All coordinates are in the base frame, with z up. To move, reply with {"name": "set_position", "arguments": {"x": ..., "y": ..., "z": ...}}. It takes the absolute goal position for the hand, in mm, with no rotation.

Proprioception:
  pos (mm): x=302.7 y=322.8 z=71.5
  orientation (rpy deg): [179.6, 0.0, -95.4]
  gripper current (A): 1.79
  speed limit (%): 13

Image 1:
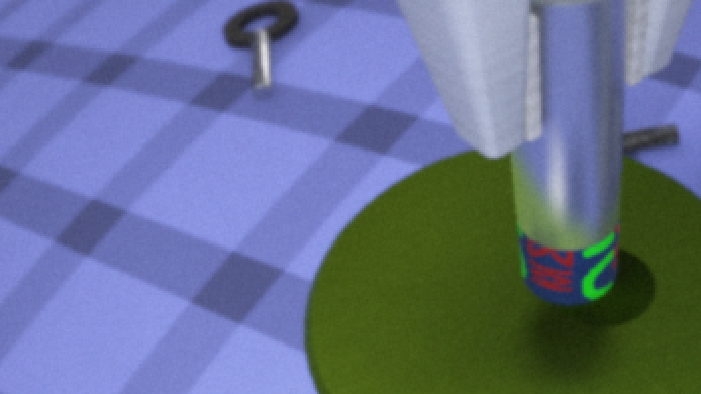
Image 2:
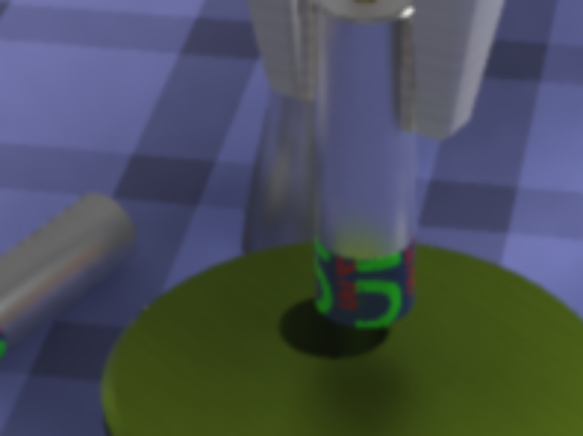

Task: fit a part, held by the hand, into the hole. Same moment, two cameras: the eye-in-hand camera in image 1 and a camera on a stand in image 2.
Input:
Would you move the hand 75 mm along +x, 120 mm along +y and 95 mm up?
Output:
{"name": "set_position", "arguments": {"x": 377.7, "y": 442.8, "z": 166.5}}
